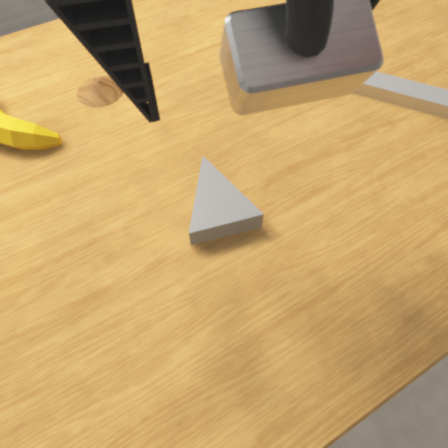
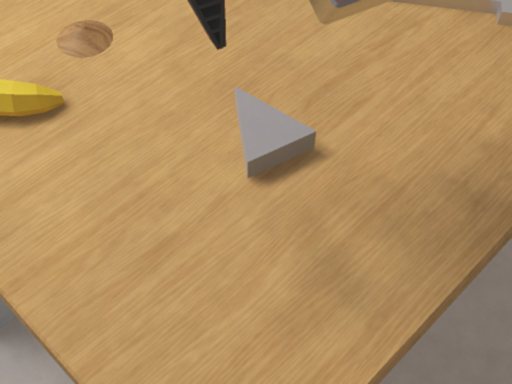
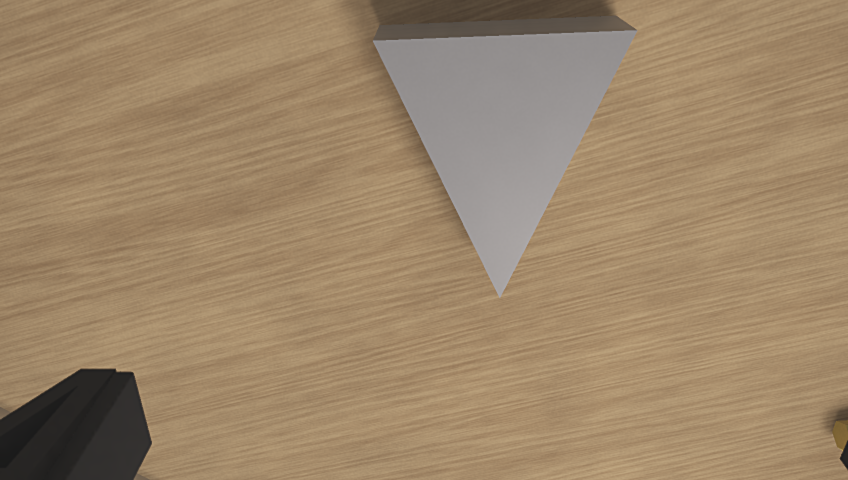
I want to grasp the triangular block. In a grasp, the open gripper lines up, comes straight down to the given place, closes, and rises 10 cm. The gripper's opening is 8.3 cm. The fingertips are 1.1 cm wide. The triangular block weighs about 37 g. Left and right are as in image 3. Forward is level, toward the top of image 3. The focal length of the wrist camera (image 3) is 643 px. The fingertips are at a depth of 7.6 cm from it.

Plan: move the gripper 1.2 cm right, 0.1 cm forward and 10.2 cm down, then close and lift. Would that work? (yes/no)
yes

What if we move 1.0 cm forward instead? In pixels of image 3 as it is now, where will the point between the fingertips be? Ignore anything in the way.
(501, 342)
